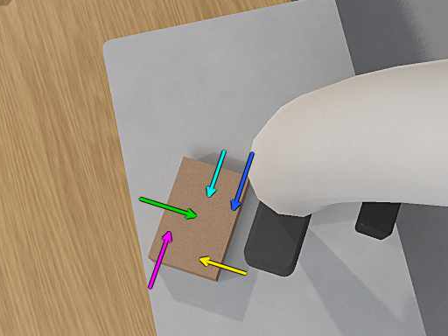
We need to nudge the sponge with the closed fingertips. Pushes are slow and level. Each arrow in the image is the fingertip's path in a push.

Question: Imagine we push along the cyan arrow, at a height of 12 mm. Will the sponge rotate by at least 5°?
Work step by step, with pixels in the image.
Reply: The push goes from [224, 151] to [209, 195].
In the image, it goes mostly down.
The center of mass is at [200, 219].
The push's line passes through the center of mass.
Pushing down, through the center of mass, slides it with almost no turn.
Answer: No
